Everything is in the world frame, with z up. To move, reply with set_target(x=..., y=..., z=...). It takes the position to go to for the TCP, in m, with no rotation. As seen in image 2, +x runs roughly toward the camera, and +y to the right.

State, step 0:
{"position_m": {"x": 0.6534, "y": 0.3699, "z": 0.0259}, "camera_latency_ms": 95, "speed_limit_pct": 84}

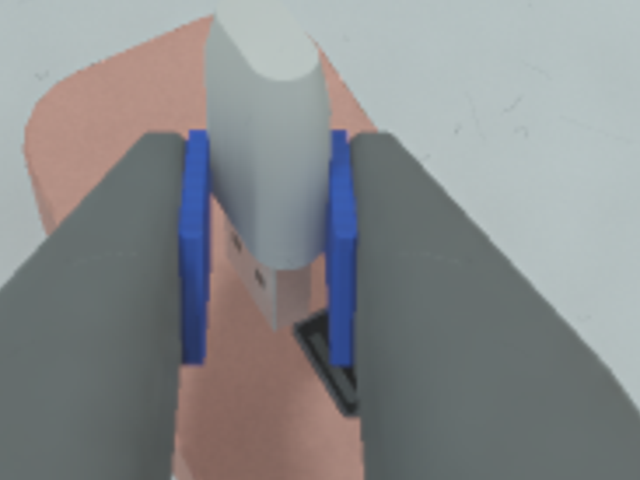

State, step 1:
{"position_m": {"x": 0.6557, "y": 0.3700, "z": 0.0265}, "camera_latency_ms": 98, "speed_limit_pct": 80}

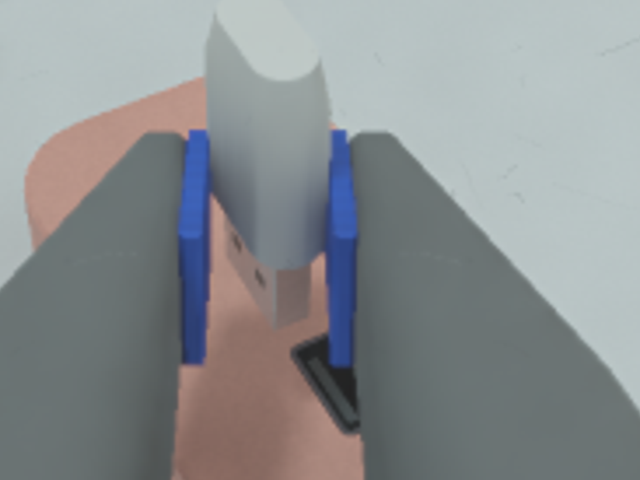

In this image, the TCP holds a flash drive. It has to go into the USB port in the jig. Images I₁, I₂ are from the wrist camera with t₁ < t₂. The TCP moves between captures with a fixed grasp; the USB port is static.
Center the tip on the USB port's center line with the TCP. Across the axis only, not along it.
set_target(x=0.6559, y=0.3785, z=0.0265)
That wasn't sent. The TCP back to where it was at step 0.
set_target(x=0.6534, y=0.3699, z=0.0259)
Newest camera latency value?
98 ms
